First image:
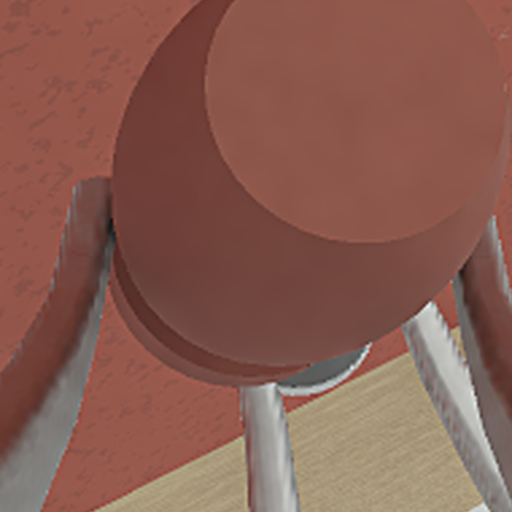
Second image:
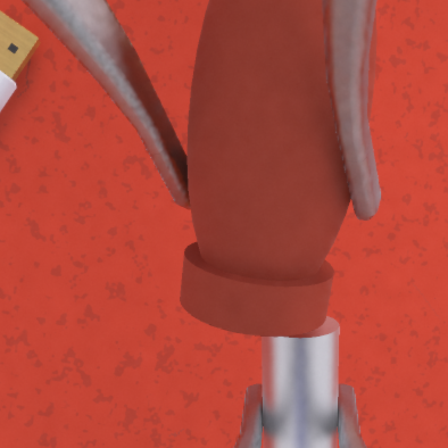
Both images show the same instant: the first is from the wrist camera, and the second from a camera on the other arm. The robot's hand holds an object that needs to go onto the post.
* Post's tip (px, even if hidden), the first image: [303, 192]
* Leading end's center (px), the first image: [237, 252]
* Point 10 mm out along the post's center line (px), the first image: [304, 167]
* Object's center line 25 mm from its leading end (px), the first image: [282, 191]
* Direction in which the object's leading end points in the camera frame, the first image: [-0.15, 0.29, 0.94]
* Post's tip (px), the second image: [300, 324]
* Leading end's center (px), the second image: [253, 307]
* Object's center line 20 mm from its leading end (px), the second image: [269, 187]
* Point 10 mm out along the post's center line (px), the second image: [300, 268]
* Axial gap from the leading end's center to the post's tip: 4.5 mm
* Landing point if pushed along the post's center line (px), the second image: [254, 333]
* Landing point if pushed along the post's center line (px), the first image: [238, 261]
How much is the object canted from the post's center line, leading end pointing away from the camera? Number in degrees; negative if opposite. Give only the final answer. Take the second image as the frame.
3
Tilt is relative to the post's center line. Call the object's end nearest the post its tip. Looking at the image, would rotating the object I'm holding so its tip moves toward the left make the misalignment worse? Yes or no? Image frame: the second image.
Yes
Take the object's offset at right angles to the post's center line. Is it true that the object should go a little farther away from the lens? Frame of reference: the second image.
Yes
